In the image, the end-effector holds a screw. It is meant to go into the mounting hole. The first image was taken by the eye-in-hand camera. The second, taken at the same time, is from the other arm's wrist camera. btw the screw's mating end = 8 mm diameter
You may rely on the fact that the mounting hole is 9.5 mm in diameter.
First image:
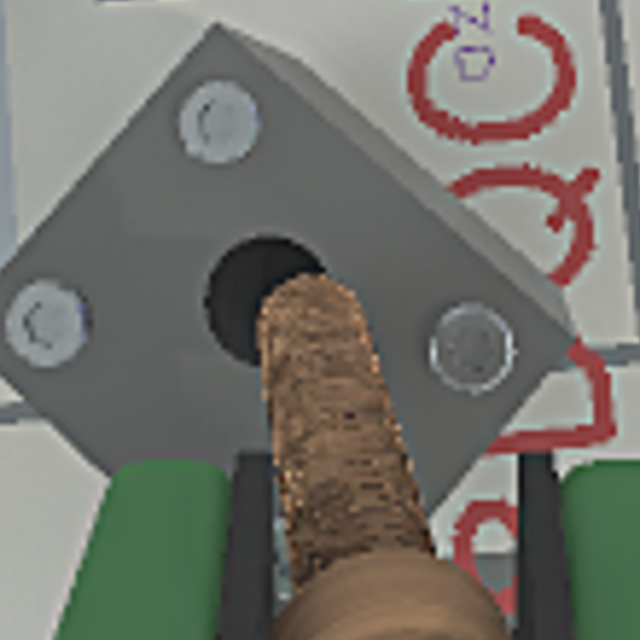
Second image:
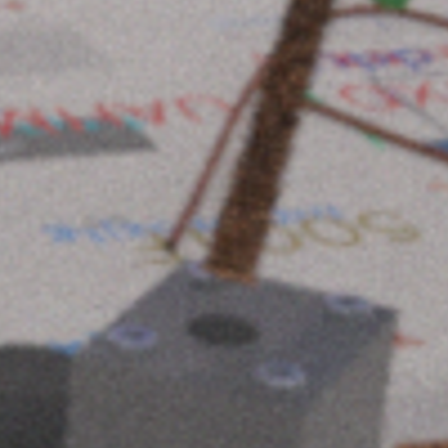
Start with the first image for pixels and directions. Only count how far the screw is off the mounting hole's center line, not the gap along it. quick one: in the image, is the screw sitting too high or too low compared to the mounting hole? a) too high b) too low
b
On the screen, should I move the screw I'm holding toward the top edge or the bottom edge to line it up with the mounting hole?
top
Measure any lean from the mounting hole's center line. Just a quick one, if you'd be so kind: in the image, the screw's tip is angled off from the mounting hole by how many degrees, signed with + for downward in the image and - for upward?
-16°
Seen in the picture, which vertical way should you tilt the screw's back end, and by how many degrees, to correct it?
Up, 16°
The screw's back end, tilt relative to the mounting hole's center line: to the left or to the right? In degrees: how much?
11° right
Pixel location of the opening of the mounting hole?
(268, 301)
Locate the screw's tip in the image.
(310, 327)
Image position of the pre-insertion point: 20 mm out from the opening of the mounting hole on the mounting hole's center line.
(228, 323)
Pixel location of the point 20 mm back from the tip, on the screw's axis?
(337, 446)
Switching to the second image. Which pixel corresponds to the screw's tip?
(227, 276)
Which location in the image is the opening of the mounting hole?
(222, 330)
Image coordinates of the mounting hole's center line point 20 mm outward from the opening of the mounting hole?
(238, 179)
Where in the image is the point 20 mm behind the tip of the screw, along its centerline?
(275, 121)
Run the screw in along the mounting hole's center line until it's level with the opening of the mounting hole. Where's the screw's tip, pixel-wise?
(223, 317)
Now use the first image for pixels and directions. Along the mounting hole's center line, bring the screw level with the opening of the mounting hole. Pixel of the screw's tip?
(318, 321)
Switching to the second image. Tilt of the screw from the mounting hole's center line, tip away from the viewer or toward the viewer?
toward
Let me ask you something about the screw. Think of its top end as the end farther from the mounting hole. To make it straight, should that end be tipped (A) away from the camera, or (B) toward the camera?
B
